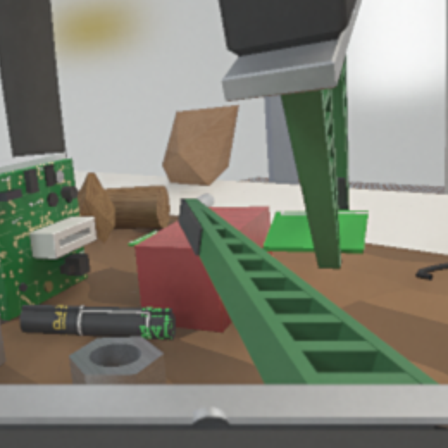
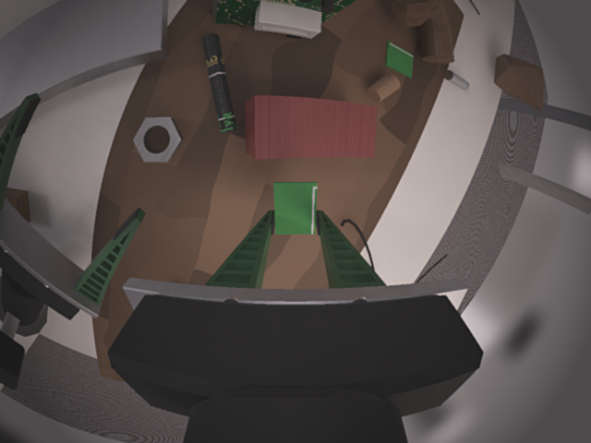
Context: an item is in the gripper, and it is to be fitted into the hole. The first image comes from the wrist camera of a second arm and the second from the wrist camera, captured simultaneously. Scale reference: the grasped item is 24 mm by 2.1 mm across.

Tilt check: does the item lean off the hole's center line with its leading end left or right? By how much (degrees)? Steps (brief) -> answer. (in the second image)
Leading end at (295, 182)
30 mm back along its center line: (295, 230)
If it were straight, that would be at (292, 231)
The difference has a component of 2.7 px right
At about 1.67 px/mm, that's 2.7 / 1.67 = 1.6 mm
Its tail end leans asin(1.6 / 30) = 3° that way, so its leading end points left
So: 3° left
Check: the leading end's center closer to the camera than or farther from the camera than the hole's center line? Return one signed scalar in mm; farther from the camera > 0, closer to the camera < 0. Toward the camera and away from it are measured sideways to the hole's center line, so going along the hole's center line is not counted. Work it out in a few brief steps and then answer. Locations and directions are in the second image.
The second image: leading end at (295, 182), hole at (287, 30)
The first image: leading end at (269, 230), hole at (76, 236)
Let g be the gap along the axis, d the offset away from the second image's camera, and s the offset to the right in the second image
s ≈ 8.9 mm
In the second image it looks 78.1 mm out along the axis: 0.91 g + 0.41 d - 0.01 s = 78.1
In the first image it looks -5.0 mm across the axis (down is positive): 0.82 d - 0.57 s = -5.0
Solving: g = 85.9 mm, d = 0.1 mm
So: +0.1
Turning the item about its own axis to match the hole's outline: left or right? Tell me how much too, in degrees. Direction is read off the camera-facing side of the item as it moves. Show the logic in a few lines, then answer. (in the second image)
Across its leading end, its midline runs from (273, 182) to (317, 182)
Matched to the hole, that would run from (274, 184) to (315, 180)
So it's rolled about 21° left
So: 21° right
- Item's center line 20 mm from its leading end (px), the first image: (327, 230)
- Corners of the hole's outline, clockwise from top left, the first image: (59, 240), (90, 227), (91, 233), (60, 247)
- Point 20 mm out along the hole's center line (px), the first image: (112, 238)
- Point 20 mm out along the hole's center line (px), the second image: (285, 62)
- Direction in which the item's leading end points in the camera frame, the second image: [0.00, -0.91, -0.41]
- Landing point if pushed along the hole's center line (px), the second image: (304, 31)
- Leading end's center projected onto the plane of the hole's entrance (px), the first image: (85, 226)
